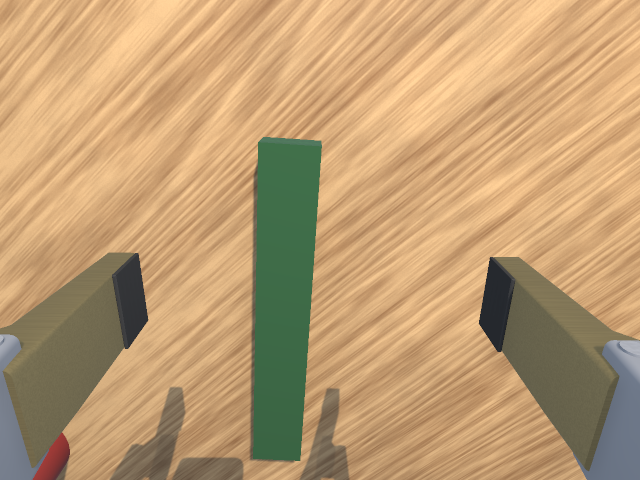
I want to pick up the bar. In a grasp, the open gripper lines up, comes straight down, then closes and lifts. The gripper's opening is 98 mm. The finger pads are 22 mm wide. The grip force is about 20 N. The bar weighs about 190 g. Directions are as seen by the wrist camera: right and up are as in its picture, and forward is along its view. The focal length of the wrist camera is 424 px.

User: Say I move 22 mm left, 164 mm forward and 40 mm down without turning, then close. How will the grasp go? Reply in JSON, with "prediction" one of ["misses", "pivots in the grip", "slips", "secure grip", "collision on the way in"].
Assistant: {"prediction": "secure grip"}

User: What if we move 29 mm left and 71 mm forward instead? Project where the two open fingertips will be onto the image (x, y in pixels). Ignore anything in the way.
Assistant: (144, 270) and (360, 272)

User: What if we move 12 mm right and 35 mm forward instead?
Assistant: (215, 276) and (479, 279)
